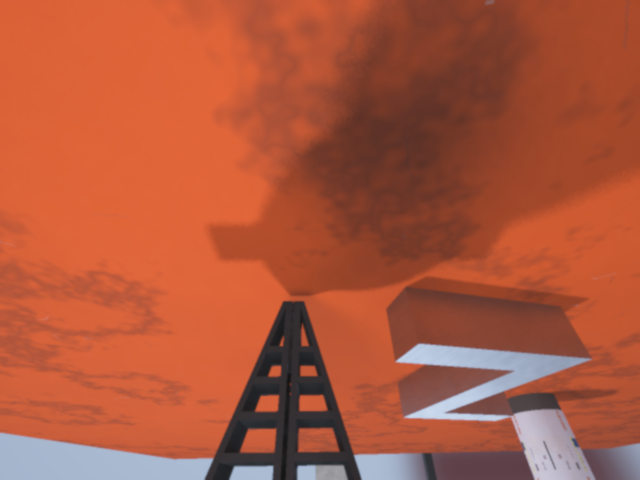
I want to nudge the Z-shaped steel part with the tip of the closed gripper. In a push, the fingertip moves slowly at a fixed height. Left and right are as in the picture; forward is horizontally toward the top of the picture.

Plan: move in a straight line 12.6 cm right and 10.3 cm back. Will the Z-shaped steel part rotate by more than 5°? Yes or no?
No

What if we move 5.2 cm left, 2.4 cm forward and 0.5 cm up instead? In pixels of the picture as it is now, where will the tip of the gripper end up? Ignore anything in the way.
(156, 292)

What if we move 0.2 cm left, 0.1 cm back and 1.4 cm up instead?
(287, 340)

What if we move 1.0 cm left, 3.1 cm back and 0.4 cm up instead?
(279, 342)
